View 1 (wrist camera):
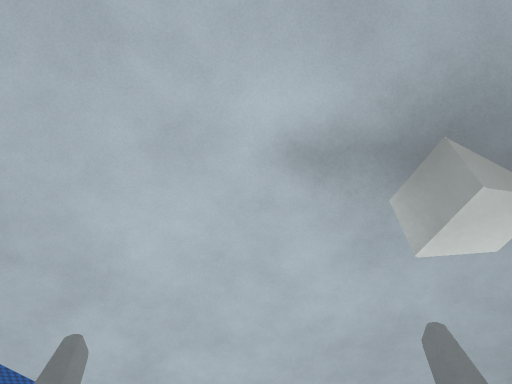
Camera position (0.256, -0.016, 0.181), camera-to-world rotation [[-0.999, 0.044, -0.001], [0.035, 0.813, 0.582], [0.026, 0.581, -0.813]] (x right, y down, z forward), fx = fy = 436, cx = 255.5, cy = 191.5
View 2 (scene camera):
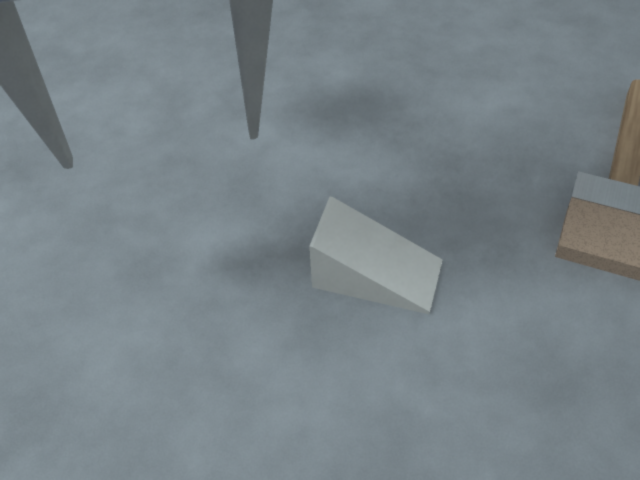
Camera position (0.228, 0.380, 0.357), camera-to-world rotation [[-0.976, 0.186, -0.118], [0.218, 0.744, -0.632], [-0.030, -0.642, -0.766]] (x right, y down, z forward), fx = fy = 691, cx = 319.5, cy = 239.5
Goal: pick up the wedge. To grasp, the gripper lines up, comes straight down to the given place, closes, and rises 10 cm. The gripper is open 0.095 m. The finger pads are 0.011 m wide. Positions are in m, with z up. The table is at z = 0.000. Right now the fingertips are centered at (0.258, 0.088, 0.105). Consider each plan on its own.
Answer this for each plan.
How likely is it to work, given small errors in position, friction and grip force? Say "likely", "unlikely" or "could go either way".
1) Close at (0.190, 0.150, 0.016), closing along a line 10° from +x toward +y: unlikely
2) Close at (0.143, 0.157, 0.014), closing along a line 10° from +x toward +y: unlikely
